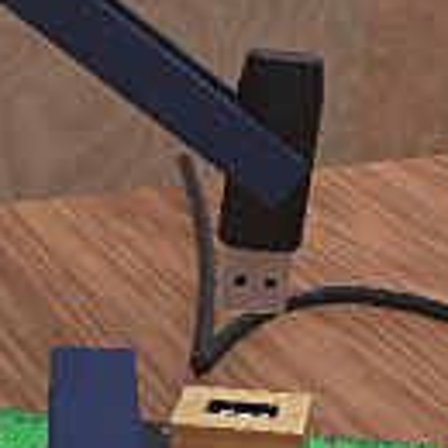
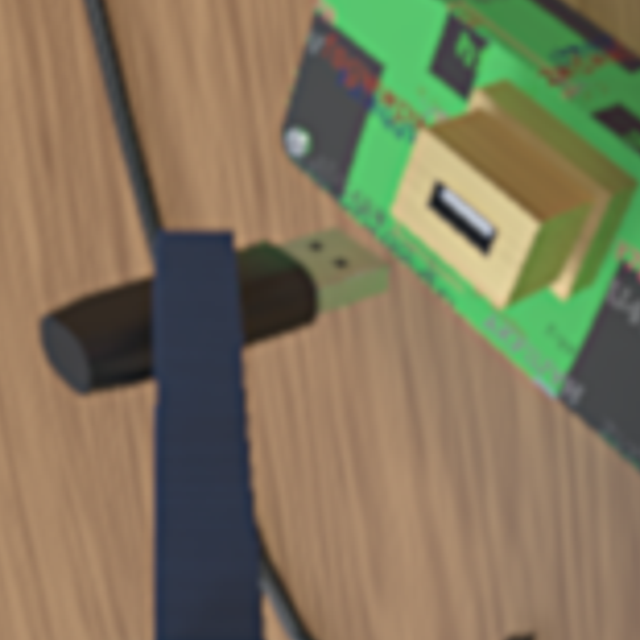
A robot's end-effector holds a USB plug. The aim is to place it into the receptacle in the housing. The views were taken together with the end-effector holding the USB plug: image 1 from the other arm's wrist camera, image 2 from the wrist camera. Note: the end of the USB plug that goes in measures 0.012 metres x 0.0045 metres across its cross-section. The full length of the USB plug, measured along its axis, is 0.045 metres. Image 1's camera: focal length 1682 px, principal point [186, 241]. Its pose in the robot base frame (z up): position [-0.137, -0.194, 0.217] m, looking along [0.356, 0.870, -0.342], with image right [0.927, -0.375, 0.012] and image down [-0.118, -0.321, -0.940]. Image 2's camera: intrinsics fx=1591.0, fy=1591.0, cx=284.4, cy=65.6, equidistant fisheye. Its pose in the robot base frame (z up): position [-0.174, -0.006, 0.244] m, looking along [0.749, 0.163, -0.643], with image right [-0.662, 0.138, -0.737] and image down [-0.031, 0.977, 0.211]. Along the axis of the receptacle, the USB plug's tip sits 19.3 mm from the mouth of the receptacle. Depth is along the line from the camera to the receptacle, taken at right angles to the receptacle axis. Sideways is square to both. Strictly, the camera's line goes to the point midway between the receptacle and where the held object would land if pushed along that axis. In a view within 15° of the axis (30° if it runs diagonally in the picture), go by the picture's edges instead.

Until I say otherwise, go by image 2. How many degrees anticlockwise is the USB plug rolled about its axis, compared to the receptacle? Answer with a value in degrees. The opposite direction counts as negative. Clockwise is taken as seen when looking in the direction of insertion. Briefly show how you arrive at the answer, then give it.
Across its tip, its midline runs from [360, 272] to [362, 243]
Matched to the receptacle, that would run from [357, 270] to [365, 245]
So it's rolled about 15° anticlockwise
Answer: 15
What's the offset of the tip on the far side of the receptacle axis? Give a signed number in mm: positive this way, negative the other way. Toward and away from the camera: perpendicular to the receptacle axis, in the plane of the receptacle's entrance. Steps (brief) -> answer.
Image 2: tip at [361, 258], receptacle at [461, 218]
Image 1: tip at [249, 308], receptacle at [242, 408]
Let g be the gap along the axis, d the offset away from image 2's camera, and s the offset downward in image 2
s ≈ -0.2 mm
In image 2 it looks 14.4 mm out along the axis: 0.72 g + 0.7 d = 14.4
In image 1 it looks 0.7 mm across the axis (right is positive): 0.69 d - 0.73 s = 0.7
Solving: g = 19.2 mm, d = 0.8 mm
Answer: 0.8
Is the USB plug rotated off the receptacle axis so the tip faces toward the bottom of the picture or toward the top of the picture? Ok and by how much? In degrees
Down, 3°
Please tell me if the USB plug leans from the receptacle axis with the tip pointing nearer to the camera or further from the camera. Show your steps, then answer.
If it were straight, the USB plug would be seen about 50° from end-on
It's seen about 56° from end-on
Its rear end leans 56 - 50 = 6° further from the camera, so its tip points nearer to the camera
Answer: Nearer
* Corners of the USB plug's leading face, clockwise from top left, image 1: [213, 300], [280, 306], [284, 315], [216, 309]
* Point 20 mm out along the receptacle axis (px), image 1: [245, 305]
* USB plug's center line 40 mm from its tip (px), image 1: [281, 86]
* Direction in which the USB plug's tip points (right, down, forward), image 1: [-0.12, 0.94, 0.31]
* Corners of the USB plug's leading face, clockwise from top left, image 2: [335, 225], [391, 262], [388, 292], [333, 254]
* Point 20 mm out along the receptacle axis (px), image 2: [361, 259]
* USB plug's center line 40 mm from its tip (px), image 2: [100, 342]
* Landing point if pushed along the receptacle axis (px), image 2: [457, 218]
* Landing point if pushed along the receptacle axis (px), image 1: [246, 407]
